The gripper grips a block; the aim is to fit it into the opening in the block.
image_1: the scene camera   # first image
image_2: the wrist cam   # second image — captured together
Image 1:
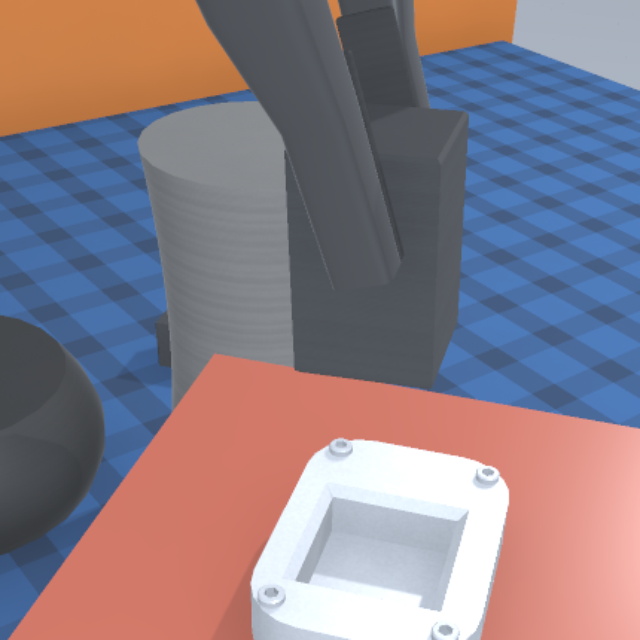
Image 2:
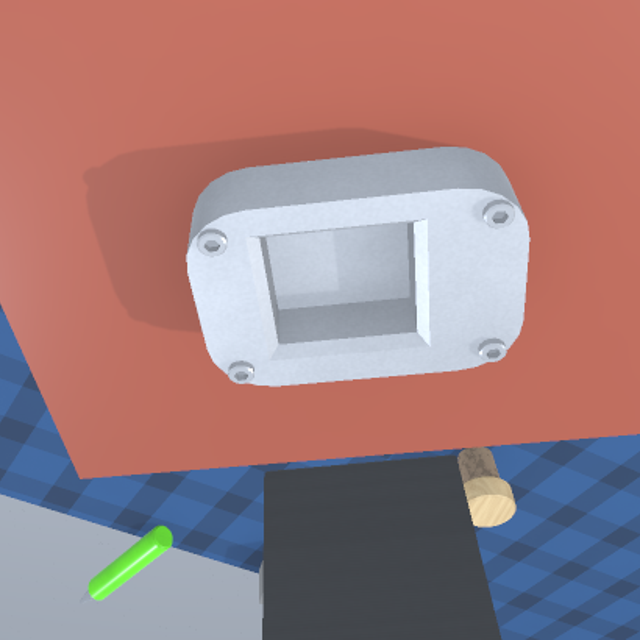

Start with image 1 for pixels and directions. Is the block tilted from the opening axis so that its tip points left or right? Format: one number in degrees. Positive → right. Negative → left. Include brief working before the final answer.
Tip at [379, 348]
30 mm back along its center line: [380, 177]
If it were straight, that would be at [389, 179]
The difference has a component of 9.0 px left
At about 6.54 px/mm, that's 9.0 / 6.54 = 1.4 mm
Its rear end leans asin(1.4 / 30) = 3° that way, so its tip points right
Final answer: 3
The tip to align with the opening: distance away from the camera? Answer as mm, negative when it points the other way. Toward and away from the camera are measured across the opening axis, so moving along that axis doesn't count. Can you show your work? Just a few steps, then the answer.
Image 1: tip at [379, 348], opening at [379, 542]
Image 2: tip at [365, 518], opening at [342, 294]
Let g be the gap along the axis, d the offset away from image 1's camera, and s the offset to the right in image 1
s ≈ -2.4 mm
In image 1 it looks 32.7 mm out along the axis: 0.75 g + 0.66 d + 0.01 s = 32.7
In image 2 it looks -0.1 mm across the axis (right is positive): 0.98 d + 0.2 s = -0.1
Solving: g = 43.3 mm, d = 0.4 mm
Final answer: -0.4
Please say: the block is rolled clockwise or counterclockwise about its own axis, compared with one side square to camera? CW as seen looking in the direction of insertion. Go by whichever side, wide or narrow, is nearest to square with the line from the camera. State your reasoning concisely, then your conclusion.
Across its tip, its midline runs from [318, 340] to [441, 356]
Square to the camera, that would run from [315, 347] to [442, 348]
So it's rolled about 14° clockwise
Final answer: clockwise
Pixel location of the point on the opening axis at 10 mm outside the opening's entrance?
[382, 502]
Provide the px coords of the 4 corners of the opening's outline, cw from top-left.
[333, 489], [458, 513], [432, 602], [295, 573]
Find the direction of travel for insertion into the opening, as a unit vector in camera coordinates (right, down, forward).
[-0.05, 0.80, 0.59]
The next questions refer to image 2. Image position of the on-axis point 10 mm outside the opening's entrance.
[347, 337]
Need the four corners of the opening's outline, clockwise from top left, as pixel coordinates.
[259, 245], [415, 229], [418, 340], [278, 352]
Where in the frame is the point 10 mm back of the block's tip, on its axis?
[374, 596]
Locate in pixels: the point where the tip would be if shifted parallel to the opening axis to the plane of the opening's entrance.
[341, 284]
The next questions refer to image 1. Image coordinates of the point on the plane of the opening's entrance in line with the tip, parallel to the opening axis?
[367, 540]
